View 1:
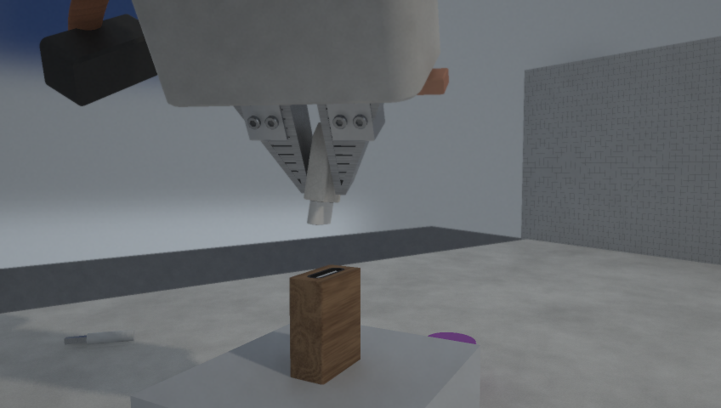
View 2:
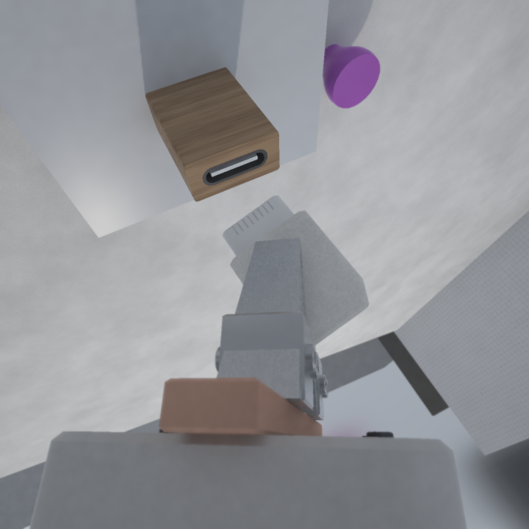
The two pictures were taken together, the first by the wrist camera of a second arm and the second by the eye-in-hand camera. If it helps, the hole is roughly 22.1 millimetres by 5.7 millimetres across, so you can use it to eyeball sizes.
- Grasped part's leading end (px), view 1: (319, 223)
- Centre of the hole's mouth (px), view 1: (326, 272)
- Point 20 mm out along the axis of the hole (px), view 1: (326, 228)
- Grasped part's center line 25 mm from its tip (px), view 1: (327, 167)
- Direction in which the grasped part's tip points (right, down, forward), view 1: [-0.14, 0.99, 0.02]
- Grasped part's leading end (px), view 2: (251, 216)
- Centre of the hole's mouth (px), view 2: (235, 167)
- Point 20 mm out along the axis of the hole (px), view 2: (261, 206)
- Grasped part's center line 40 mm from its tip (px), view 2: (329, 320)
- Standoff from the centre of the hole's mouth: 22.5 mm
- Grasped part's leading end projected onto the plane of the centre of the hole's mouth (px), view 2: (222, 171)
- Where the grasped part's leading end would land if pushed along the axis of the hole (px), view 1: (319, 274)
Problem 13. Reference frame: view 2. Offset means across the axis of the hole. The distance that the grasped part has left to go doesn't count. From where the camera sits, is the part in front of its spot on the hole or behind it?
in front
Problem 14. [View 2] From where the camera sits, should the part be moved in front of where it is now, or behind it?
behind
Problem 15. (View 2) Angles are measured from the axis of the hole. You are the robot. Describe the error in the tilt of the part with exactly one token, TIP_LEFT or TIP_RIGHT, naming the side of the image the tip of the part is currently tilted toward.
TIP_LEFT
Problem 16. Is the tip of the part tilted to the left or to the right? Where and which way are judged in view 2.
The tip is tilted to the left.
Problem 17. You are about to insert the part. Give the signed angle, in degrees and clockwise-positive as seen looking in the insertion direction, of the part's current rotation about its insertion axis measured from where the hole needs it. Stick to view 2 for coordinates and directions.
-14.6°
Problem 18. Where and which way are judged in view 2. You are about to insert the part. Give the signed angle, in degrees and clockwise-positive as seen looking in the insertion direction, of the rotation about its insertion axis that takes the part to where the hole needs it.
+14.6°
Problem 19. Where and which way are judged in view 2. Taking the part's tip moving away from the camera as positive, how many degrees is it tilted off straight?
-7.6°
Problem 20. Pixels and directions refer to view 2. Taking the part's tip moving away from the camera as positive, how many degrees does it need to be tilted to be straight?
7.6°
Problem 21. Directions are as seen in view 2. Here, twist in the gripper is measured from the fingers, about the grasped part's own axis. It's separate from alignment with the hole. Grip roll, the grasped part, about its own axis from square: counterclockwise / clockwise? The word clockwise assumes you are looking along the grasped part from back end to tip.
Counterclockwise
